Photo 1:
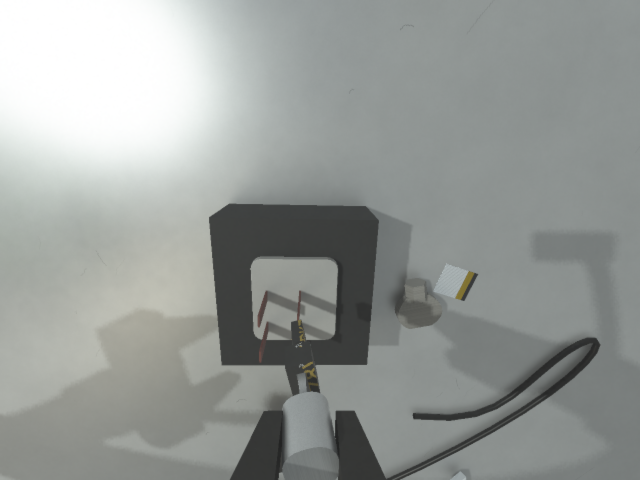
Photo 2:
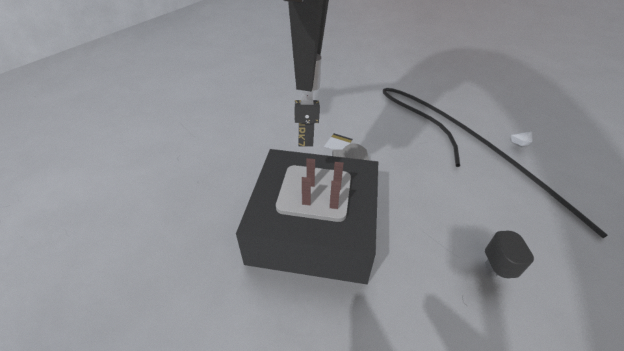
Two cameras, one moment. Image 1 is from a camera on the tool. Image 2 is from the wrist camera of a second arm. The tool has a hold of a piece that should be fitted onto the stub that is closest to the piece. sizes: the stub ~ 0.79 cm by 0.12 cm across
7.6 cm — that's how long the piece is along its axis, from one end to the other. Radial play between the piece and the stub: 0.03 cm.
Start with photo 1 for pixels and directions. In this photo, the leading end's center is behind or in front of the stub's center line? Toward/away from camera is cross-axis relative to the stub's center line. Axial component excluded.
in front
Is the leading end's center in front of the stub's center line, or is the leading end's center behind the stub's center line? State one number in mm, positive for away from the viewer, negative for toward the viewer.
-4.8
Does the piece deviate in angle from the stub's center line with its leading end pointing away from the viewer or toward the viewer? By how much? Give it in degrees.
0.3° toward
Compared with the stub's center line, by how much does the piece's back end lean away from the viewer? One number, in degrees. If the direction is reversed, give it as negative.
+0.3
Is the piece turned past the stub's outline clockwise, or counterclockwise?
counterclockwise
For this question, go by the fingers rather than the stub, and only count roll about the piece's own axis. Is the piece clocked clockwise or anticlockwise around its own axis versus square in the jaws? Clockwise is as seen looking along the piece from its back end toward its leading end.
anticlockwise
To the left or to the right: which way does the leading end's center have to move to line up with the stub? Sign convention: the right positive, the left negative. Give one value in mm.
-0.6
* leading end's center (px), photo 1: (298, 329)
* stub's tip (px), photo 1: (297, 322)
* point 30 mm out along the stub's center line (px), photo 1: (295, 354)
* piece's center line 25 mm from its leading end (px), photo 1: (301, 360)
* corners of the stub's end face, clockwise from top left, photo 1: (296, 316), (298, 316), (298, 327), (296, 327)
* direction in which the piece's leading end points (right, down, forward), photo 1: [-0.13, -0.30, 0.94]
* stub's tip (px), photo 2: (310, 159)
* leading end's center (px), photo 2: (305, 144)
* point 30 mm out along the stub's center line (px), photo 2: (311, 132)
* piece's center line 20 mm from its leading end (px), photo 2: (306, 124)
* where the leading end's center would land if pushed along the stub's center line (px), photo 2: (305, 158)
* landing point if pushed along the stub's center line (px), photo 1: (299, 315)
